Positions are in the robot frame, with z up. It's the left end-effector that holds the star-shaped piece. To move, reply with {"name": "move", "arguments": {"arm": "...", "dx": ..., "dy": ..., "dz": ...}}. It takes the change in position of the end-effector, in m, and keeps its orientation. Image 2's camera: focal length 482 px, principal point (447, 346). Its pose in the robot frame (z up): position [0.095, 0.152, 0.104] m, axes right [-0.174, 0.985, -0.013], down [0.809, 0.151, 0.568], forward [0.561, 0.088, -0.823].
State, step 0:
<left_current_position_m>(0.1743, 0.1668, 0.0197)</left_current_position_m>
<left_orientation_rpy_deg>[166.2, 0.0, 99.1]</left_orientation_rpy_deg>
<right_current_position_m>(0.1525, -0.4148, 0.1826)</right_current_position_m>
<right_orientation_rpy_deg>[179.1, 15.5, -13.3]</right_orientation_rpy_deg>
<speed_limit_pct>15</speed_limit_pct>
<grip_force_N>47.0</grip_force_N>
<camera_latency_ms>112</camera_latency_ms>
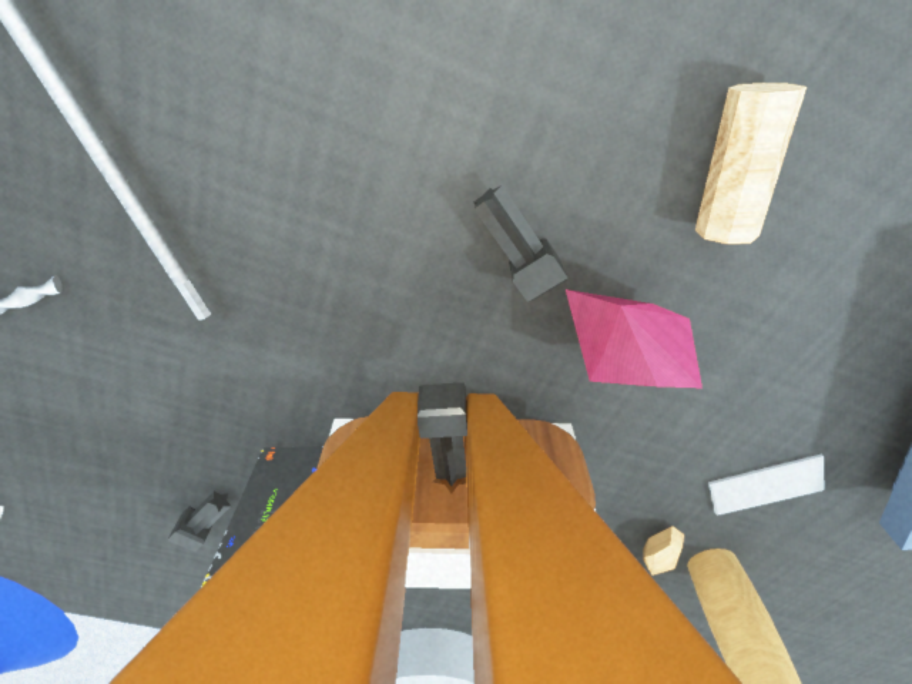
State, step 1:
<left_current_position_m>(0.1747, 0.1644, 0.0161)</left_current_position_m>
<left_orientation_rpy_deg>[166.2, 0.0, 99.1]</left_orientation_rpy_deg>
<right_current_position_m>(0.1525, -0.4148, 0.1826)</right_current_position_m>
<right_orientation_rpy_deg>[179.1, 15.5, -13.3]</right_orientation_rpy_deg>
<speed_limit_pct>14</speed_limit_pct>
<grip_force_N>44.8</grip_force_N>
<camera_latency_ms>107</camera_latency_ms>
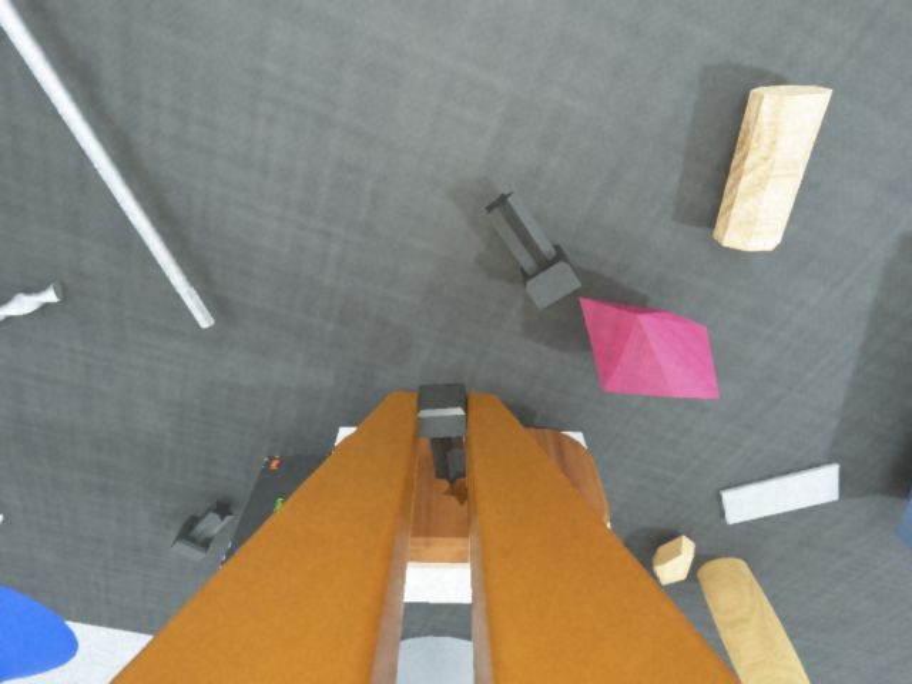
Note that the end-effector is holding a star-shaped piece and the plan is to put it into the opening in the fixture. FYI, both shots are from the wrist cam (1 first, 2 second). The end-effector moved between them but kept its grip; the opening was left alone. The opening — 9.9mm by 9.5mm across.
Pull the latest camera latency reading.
107 ms
